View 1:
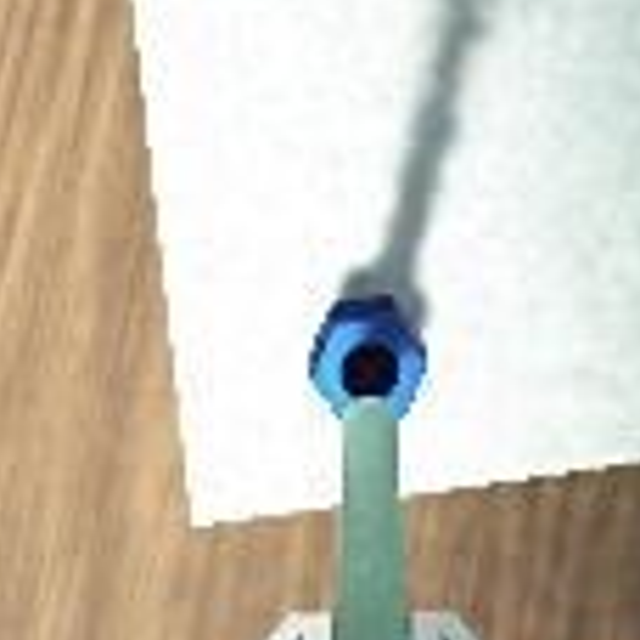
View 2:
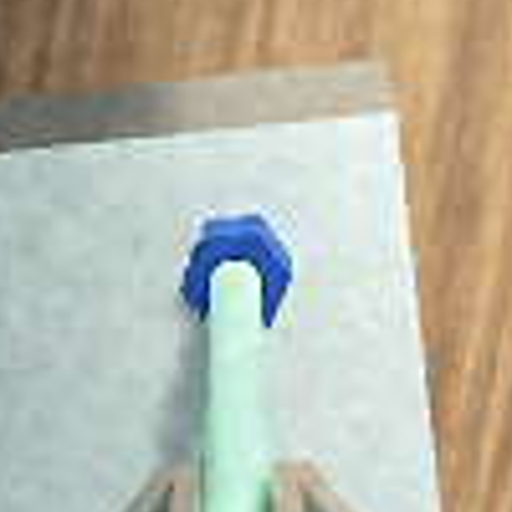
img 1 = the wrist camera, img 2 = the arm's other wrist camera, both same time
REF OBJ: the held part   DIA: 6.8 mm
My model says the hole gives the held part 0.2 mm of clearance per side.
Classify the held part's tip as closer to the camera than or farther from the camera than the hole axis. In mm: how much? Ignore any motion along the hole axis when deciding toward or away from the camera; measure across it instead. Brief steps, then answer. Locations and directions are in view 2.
View 2: tip at (235, 285), hole at (235, 285)
View 1: tip at (370, 424), hole at (369, 372)
Let g be the gap along the axis, d the offset away from view 2's camera, and s the offset to the right in view 2
s ≈ 0.0 mm
In view 2 it looks 0.1 mm out along the axis: 0.33 g + 0.94 d = 0.1
In view 1 it looks 5.8 mm out along the axis: 0.33 g - 0.9 d - 0.3 s = 5.8
Solving: g = 9.1 mm, d = -3.1 mm
So: Closer, 3.1 mm

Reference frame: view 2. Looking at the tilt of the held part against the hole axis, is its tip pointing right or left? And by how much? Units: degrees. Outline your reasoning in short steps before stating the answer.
Tip at (235, 285)
50 mm back along its center line: (236, 458)
If it were straight, that would be at (209, 454)
The difference has a component of 27.5 px right
At about 9.66 px/mm, that's 27.5 / 9.66 = 2.8 mm
Its rear end leans asin(2.8 / 50) = 3° that way, so its tip points left
So: Left, 3 deg

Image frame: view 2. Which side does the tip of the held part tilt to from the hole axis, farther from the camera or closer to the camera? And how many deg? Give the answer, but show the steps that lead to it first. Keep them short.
If it were straight, the held part would be seen about 20° from end-on
It's seen about 20° from end-on
Its rear end leans 20 - 20 = 0°
So: 0 deg
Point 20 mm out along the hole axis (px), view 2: (227, 340)
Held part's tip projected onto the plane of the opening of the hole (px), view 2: (238, 262)
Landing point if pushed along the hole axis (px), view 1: (365, 397)
